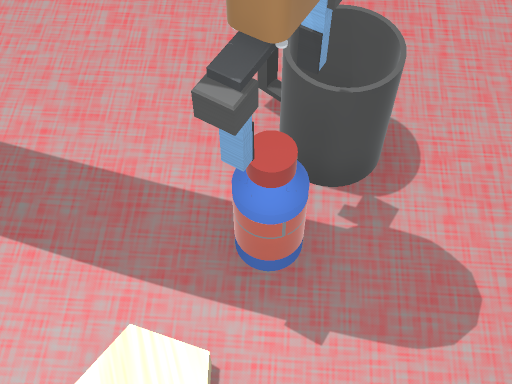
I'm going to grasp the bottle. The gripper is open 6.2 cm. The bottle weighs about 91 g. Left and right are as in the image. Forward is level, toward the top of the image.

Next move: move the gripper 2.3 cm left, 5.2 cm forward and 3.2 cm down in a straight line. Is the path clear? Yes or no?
Yes
